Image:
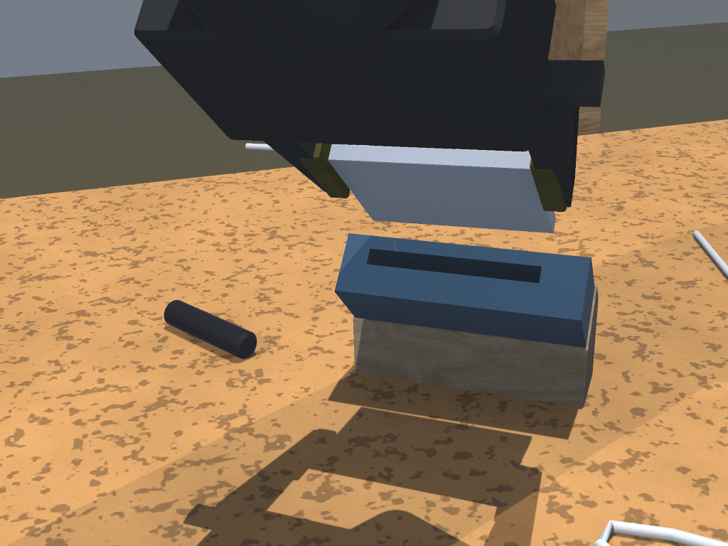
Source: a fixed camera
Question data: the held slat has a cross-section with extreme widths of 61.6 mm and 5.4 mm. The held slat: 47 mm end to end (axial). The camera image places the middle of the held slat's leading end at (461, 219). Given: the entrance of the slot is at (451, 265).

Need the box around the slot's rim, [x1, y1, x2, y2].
[366, 248, 541, 283]

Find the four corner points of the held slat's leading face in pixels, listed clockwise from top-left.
(376, 206), (555, 218), (553, 233), (373, 220)

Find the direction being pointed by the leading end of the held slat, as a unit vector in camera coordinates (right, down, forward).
[0.30, 0.34, 0.89]

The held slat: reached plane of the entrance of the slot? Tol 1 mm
no

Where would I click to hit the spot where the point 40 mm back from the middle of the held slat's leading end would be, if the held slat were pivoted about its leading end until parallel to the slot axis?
(438, 161)

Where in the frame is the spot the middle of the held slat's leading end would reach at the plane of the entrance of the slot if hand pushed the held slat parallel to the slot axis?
(471, 246)

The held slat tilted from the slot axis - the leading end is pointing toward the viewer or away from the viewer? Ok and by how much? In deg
away, 1 deg

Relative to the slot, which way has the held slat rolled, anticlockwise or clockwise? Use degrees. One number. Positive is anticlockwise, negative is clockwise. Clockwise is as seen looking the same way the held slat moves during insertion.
1

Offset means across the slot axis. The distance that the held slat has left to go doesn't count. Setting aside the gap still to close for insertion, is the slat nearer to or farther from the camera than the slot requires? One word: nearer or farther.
farther

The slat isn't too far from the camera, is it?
Yes, it is.

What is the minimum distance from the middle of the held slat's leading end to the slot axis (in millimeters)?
10.0 mm
